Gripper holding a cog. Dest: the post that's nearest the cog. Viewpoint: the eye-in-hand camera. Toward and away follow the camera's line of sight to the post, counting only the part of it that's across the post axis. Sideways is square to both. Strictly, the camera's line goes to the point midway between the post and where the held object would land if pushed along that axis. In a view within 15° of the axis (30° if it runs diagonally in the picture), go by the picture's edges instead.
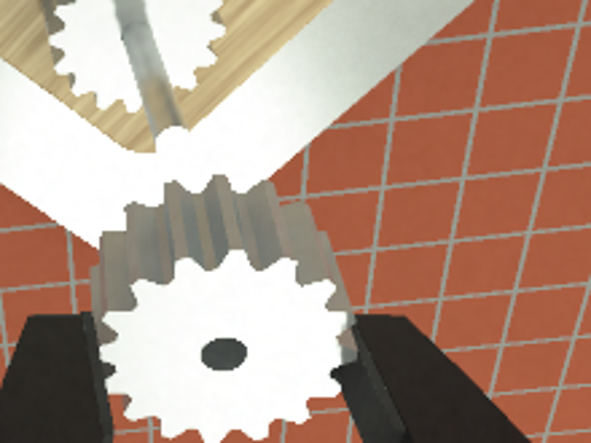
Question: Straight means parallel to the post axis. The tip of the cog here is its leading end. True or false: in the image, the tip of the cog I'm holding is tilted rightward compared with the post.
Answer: True
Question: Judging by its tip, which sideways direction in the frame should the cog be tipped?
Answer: Left
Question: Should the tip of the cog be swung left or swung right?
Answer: It should be swung left.
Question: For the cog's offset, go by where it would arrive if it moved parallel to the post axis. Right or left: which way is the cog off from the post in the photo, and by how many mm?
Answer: Left, 1.2 mm
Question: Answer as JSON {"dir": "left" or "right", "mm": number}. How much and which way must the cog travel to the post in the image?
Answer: {"dir": "right", "mm": 1.2}
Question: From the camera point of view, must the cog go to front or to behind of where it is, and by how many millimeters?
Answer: To front, 2.4 mm
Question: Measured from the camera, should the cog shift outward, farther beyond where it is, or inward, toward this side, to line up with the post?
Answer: Inward
